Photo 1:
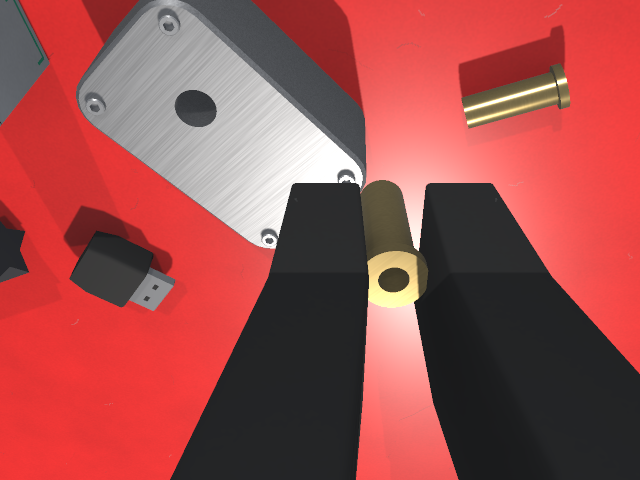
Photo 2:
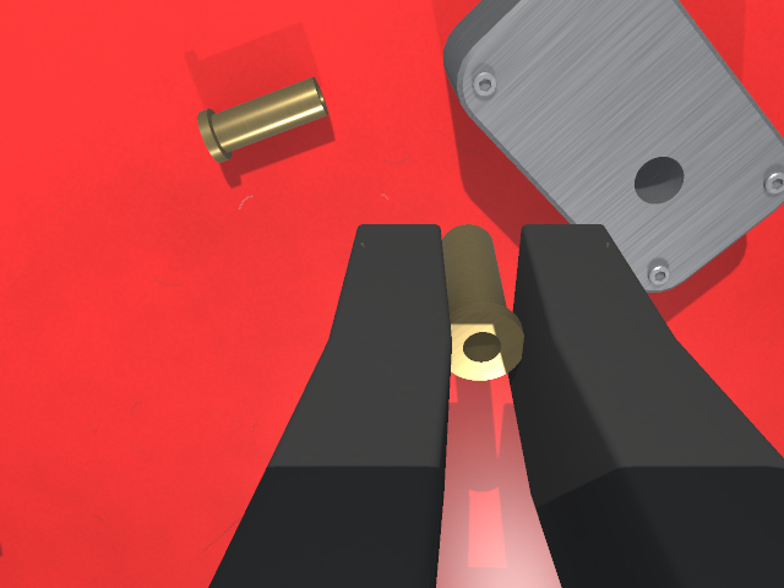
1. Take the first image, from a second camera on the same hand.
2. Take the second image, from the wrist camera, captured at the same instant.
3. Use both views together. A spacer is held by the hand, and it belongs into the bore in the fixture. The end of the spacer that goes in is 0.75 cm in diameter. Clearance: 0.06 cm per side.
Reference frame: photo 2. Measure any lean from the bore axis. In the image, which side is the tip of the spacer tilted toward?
Right
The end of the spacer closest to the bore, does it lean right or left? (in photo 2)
It leans right.
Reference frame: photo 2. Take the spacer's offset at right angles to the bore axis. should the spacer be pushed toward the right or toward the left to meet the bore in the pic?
toward the right
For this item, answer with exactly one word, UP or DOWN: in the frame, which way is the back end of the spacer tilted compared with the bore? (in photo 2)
DOWN
